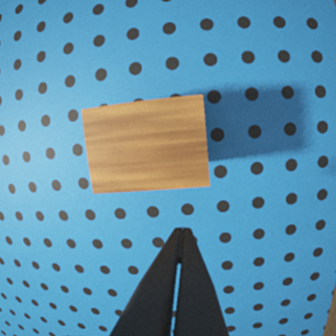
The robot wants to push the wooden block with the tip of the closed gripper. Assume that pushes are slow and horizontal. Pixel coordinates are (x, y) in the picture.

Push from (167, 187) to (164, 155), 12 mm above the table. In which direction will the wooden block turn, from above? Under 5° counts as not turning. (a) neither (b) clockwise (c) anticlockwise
a
